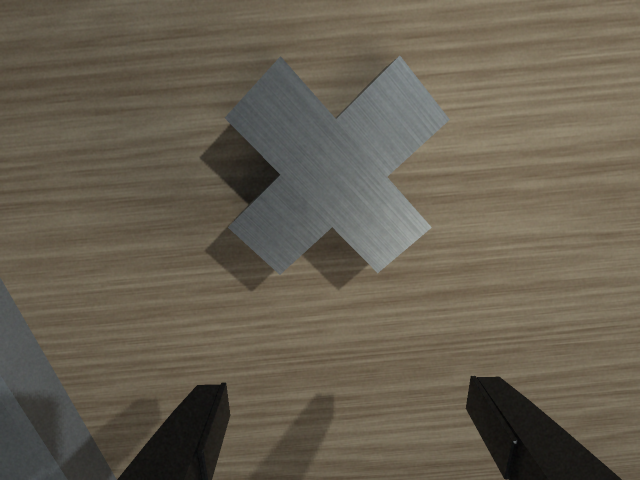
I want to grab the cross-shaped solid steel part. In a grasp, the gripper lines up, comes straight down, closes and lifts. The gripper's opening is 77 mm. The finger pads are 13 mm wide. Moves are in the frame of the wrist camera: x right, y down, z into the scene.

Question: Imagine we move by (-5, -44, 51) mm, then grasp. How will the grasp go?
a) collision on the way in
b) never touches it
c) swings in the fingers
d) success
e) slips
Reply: e
